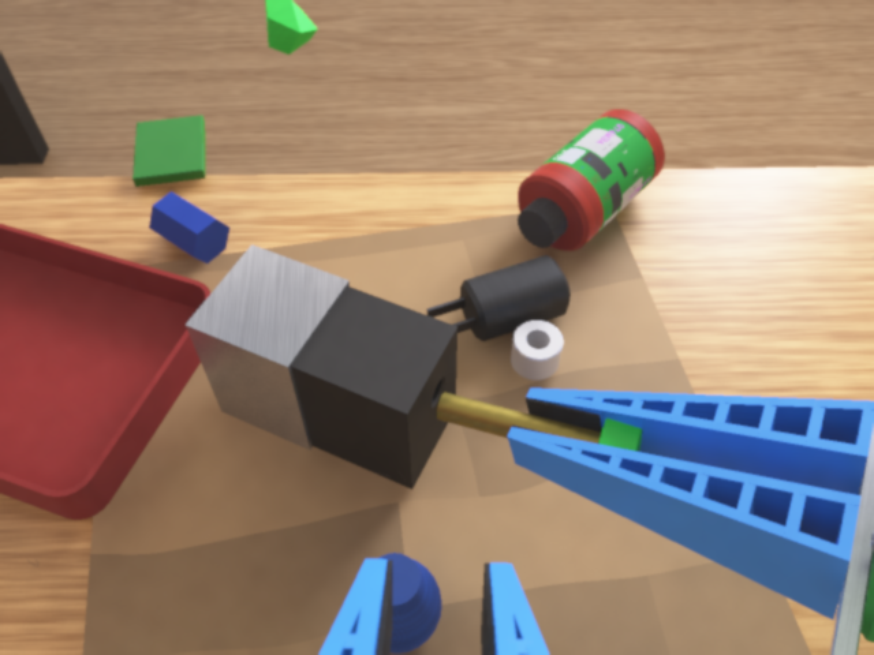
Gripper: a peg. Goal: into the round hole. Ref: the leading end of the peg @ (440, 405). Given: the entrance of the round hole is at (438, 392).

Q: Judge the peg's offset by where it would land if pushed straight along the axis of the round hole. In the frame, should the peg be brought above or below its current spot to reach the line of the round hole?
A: Above
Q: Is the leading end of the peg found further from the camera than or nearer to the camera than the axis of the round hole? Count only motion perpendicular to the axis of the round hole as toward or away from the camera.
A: nearer
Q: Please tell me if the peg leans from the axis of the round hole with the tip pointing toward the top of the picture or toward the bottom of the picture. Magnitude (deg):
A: 7 deg down
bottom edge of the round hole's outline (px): (433, 405)
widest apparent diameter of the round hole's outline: 27 px
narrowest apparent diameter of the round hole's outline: 6 px
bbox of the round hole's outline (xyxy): [432, 379, 444, 405]
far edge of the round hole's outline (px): (441, 393)
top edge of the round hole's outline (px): (443, 379)
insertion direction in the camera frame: [-0.90, -0.34, 0.26]
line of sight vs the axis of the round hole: 77 deg
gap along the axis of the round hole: 5.1 mm
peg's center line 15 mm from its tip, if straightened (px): (477, 420)
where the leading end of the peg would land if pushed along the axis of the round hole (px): (428, 400)
